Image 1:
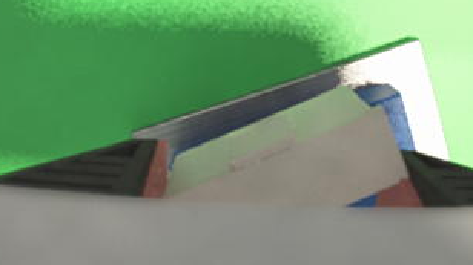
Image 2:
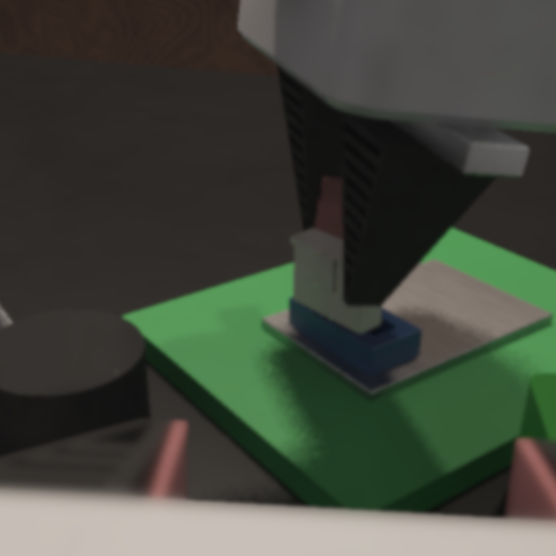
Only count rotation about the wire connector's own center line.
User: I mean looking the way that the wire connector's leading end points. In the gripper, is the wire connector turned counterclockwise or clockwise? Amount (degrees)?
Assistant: 26° counterclockwise
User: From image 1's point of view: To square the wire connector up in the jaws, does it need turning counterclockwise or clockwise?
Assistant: Clockwise
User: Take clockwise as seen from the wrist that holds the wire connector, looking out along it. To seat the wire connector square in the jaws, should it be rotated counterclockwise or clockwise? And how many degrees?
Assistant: 26° clockwise
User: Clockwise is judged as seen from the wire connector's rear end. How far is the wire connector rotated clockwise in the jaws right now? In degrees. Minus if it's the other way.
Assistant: -26
